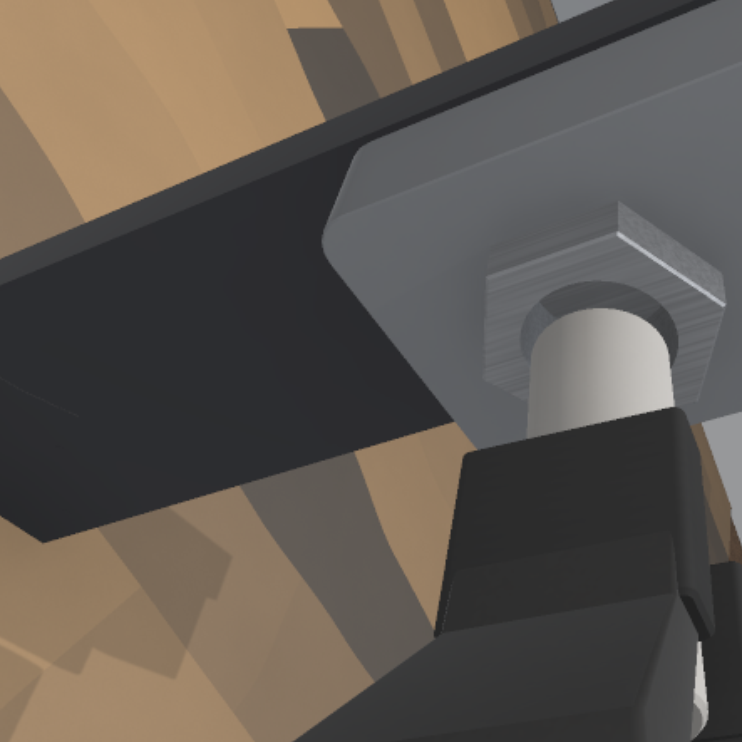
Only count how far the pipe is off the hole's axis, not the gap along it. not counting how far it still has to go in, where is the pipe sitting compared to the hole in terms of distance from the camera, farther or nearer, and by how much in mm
farther, 1.6 mm

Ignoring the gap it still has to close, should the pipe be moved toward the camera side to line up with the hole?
Yes

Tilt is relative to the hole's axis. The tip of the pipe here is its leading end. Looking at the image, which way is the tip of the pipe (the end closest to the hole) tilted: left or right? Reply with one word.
left

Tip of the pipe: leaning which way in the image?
Left
